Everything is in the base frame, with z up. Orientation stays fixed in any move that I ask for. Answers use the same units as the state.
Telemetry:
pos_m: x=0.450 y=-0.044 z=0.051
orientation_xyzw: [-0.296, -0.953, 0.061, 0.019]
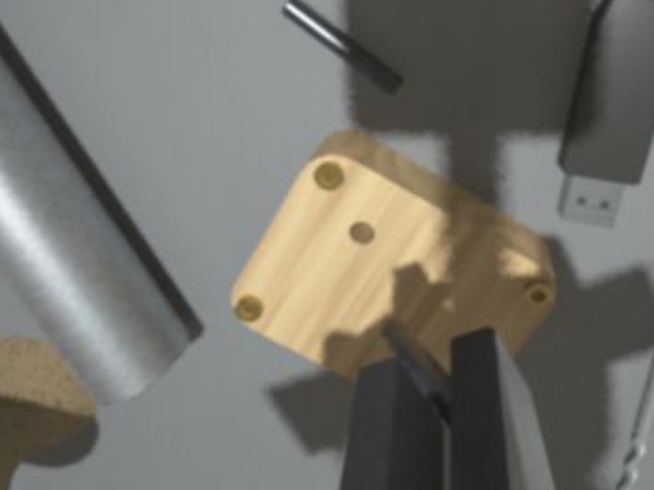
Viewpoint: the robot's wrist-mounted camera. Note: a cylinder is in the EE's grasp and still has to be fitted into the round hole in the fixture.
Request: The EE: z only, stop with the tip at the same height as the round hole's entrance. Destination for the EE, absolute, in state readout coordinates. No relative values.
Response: x=0.450 y=-0.044 z=0.033
